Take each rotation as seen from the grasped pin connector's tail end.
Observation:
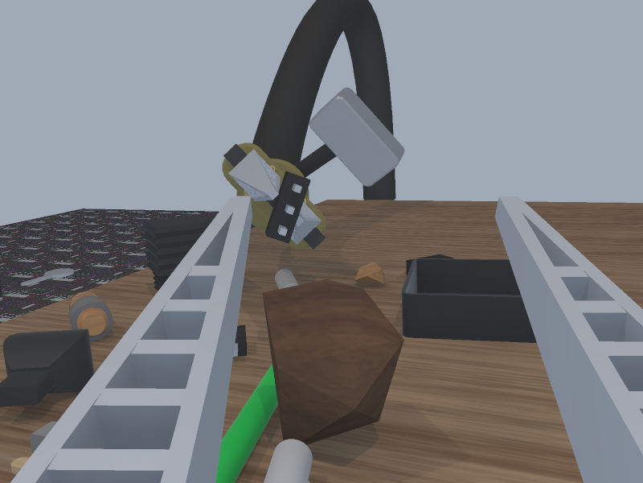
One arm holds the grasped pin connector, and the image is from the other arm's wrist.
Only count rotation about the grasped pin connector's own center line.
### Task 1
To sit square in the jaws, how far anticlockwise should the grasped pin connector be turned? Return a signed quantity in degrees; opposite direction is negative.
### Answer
28
